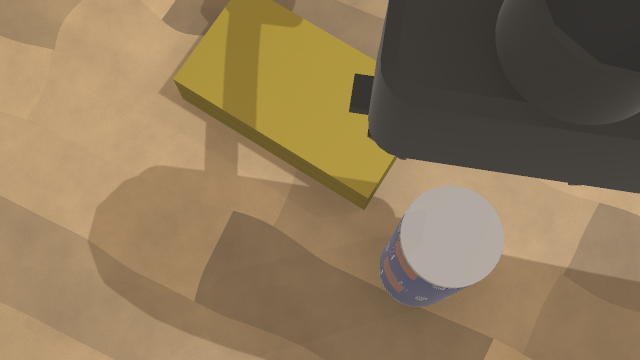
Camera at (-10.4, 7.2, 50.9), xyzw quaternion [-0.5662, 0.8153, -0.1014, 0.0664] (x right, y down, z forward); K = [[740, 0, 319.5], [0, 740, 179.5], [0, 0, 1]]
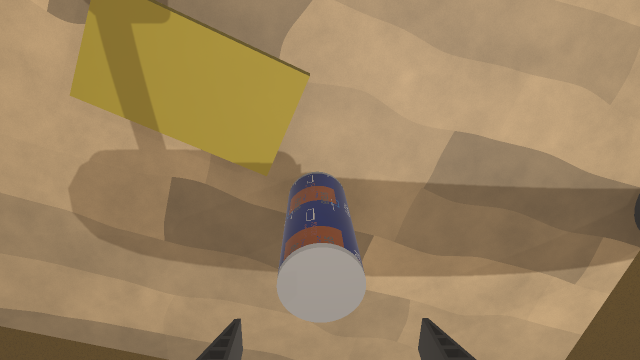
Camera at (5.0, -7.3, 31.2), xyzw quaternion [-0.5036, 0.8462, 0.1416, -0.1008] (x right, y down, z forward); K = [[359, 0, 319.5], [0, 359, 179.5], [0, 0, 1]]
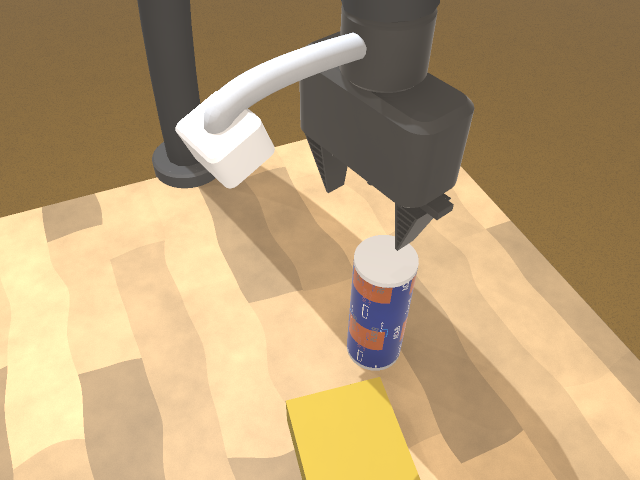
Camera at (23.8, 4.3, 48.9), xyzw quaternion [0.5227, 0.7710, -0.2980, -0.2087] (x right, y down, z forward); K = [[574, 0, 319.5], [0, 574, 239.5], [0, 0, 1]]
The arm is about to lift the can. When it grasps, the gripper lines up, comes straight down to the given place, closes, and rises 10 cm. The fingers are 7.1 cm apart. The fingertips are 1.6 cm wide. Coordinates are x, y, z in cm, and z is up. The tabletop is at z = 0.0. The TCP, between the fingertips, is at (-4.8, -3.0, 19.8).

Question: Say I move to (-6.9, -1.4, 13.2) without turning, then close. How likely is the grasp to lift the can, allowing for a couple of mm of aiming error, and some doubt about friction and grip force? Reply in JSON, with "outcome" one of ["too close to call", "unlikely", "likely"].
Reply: {"outcome": "too close to call"}

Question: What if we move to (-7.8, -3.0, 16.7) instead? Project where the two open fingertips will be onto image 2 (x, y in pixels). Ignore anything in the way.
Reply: (285, 328) and (424, 328)
